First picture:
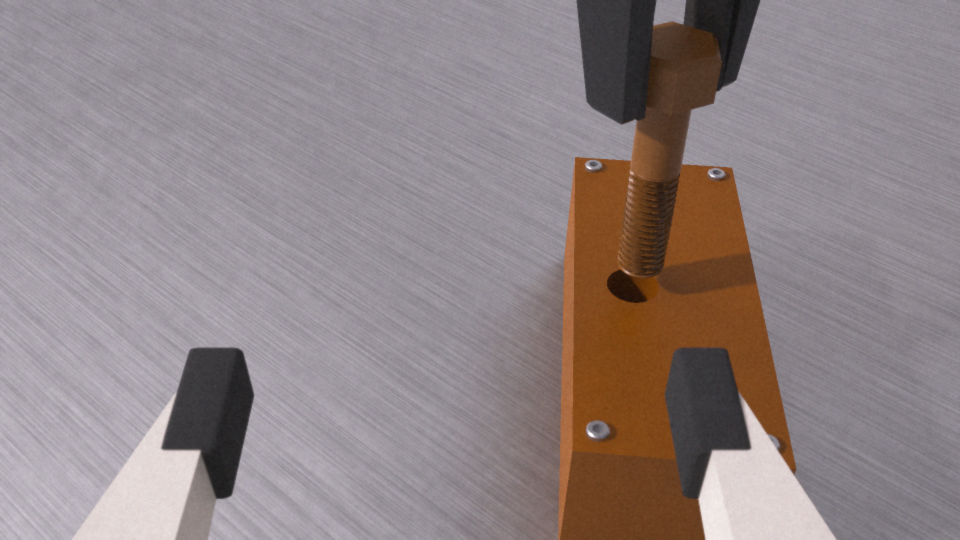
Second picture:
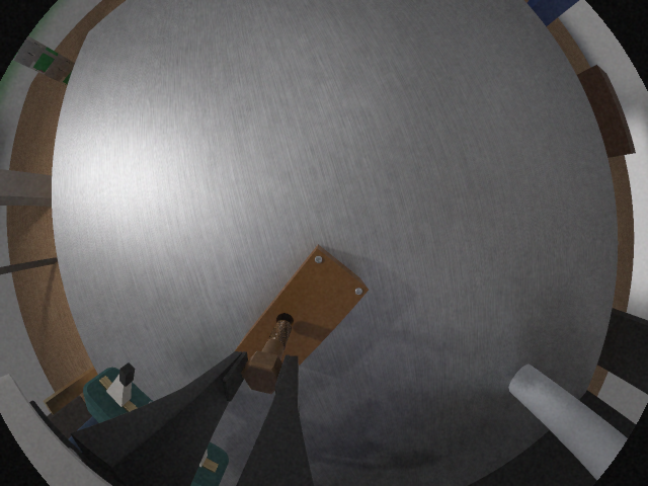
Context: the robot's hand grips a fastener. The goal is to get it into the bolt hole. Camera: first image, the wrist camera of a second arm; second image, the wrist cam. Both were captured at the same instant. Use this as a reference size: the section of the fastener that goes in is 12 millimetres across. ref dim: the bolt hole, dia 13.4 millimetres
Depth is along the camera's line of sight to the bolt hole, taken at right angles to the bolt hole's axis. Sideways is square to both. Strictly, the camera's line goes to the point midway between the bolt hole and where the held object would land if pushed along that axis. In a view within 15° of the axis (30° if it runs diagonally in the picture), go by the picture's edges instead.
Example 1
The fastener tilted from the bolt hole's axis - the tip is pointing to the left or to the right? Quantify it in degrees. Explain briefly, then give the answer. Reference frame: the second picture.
Tip at [283, 326]
50 mm back along its center line: [266, 366]
If it were straight, that would be at [269, 366]
The difference has a component of 2.2 px to the left
At about 1.94 px/mm, that's 2.2 / 1.94 = 1.1 mm
Its back end leans asin(1.1 / 50) = 1° that way, so its tip points to the right
=> Right, 1°
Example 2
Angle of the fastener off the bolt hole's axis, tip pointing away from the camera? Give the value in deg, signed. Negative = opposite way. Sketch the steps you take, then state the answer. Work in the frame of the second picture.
If it were straight, the fastener would be seen about 27° from end-on
It's seen about 28° from end-on
Its back end leans 28 - 27 = 1° further from the camera, so its tip points nearer to the camera
=> -1
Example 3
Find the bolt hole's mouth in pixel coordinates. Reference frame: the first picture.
[632, 285]
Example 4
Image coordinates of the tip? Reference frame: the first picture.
[640, 264]
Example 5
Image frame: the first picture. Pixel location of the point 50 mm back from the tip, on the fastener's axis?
[667, 92]
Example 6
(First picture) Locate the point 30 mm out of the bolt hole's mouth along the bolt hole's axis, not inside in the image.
[649, 191]
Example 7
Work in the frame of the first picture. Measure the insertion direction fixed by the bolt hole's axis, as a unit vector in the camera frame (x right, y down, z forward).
[-0.03, 0.76, 0.65]
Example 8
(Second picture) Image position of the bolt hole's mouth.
[284, 321]
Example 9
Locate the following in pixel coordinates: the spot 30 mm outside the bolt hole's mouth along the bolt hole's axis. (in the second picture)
[277, 340]
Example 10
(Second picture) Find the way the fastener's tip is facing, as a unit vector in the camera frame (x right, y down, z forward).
[0.02, -0.09, 1.00]
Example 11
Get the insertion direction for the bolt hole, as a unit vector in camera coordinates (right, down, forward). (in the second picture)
[0.00, -0.09, 1.00]
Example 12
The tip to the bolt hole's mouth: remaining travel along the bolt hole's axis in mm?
7.9 mm
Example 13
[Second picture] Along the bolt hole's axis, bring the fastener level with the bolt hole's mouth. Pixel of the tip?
[285, 322]
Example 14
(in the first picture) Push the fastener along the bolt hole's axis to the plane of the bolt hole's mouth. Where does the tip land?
[636, 287]
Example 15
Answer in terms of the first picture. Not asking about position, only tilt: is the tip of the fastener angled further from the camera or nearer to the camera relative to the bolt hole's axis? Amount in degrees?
Further, 1°
